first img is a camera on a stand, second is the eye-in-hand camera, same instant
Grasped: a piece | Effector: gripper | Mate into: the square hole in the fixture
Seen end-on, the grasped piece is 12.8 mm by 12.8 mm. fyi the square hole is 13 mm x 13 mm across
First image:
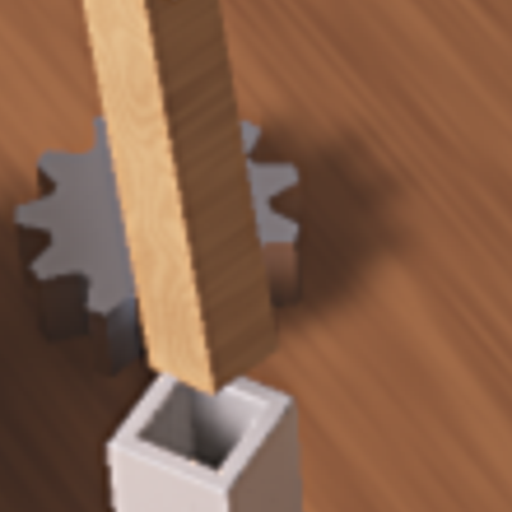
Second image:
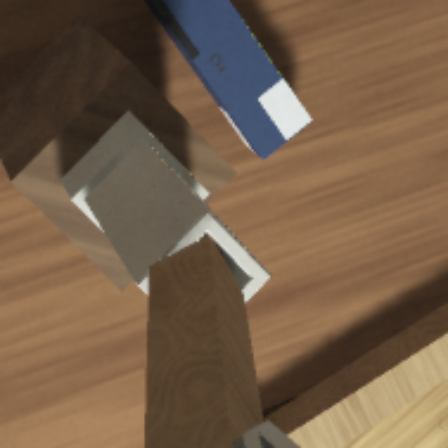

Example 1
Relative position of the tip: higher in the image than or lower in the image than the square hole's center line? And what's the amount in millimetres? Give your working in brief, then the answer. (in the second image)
Tip at [196, 280], square hole at [205, 280]
Gap along the axis ≈ 7.5 mm
Pushed straight in, it lands at [184, 264]
Its miss has a component of 17.8 px toward the top of the picture
Scale that way ≈ 5.14 px/mm
Offset = 17.8 / 5.14 = 3.5 mm
Final answer: Higher, 3.5 mm
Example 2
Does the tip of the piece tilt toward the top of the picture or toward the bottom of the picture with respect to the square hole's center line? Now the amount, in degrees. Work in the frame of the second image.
Up, 1 degree
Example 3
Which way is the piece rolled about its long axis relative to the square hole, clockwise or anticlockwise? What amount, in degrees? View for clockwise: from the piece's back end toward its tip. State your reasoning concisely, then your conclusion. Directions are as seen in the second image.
Across its tip, its midline runs from [166, 296] to [226, 263]
Matched to the square hole, that would run from [170, 302] to [221, 257]
So it's rolled about 13° clockwise
Final answer: Clockwise, 13 degrees
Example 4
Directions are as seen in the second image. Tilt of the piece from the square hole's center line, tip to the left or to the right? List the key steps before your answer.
Tip at [196, 280]
50 mm back along its center line: [206, 429]
If it were straight, that would be at [300, 419]
The difference has a component of 90.3 px to the left
At about 6.65 px/mm, that's 90.3 / 6.65 = 13.6 mm
Its back end leans asin(13.6 / 50) = 16° that way, so its tip points to the right
Final answer: Right
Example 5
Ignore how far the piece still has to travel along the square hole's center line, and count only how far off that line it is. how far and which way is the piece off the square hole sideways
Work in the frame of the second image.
4.2 mm left
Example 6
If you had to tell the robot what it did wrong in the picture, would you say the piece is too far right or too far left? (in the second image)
I'd say it's too far left.
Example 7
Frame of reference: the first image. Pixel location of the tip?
[214, 358]
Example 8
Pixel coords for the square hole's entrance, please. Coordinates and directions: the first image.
[202, 420]
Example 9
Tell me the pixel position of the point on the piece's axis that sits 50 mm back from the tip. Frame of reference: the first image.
[162, 59]
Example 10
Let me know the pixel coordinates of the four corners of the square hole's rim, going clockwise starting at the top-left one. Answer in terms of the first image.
[186, 371], [265, 404], [218, 469], [138, 436]
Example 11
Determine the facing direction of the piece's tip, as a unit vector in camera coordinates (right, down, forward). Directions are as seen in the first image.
[0.10, 0.88, 0.46]
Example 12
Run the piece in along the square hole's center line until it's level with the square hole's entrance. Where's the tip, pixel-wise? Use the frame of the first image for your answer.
[217, 392]
